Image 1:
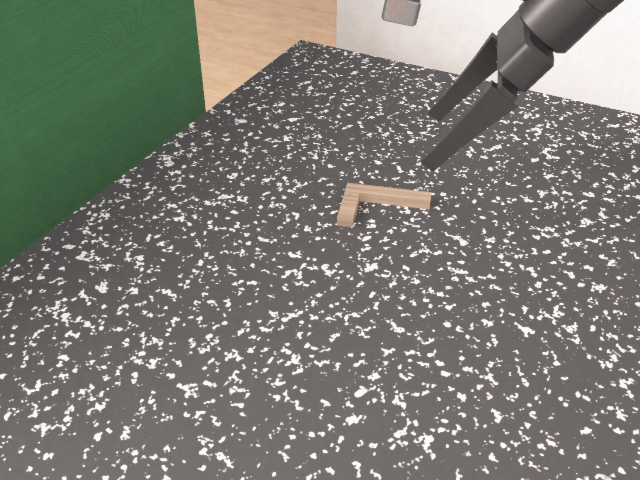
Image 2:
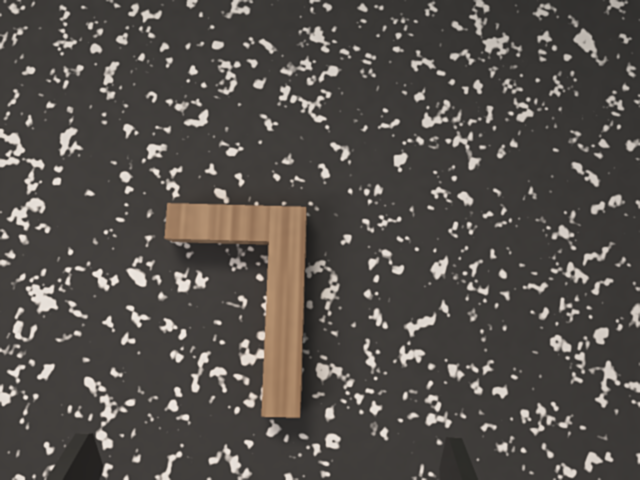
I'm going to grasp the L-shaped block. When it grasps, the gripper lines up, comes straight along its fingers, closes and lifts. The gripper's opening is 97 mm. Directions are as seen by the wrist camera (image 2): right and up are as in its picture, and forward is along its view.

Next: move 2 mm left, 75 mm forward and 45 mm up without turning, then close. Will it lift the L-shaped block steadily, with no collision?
Yes.
